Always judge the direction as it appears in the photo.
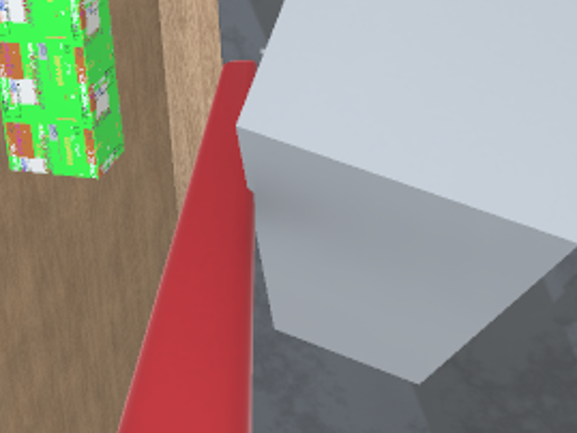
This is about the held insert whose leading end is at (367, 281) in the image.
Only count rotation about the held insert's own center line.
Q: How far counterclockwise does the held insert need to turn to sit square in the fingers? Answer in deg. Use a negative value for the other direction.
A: 20

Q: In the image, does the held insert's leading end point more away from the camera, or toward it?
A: away

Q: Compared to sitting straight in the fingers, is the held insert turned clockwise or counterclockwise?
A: clockwise
